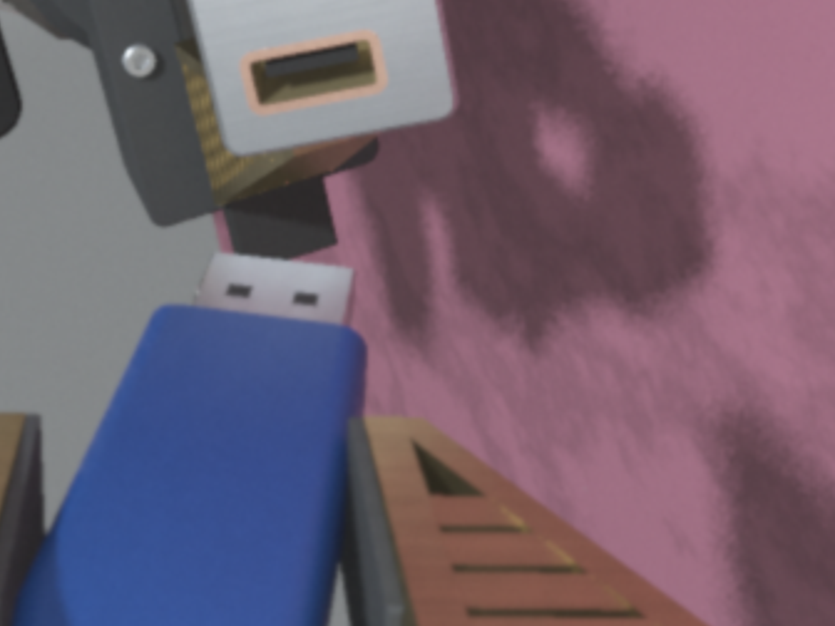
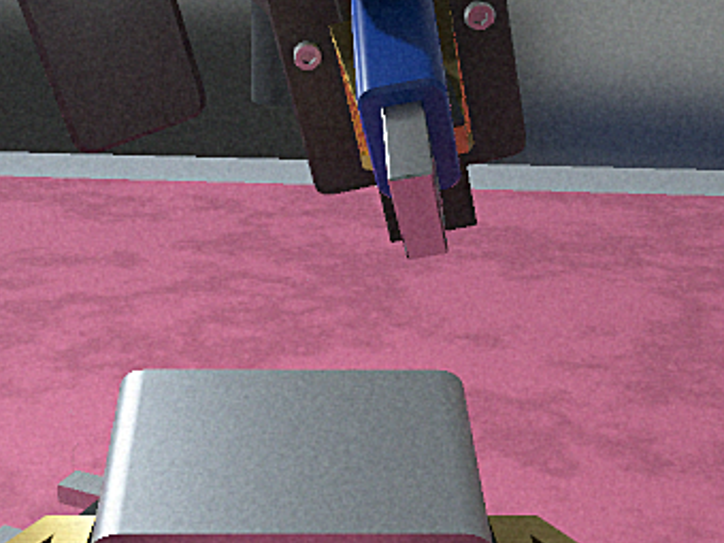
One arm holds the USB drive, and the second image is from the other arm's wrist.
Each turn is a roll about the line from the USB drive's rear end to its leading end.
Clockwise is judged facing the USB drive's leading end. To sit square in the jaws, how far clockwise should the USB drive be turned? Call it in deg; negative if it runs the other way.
-0.4
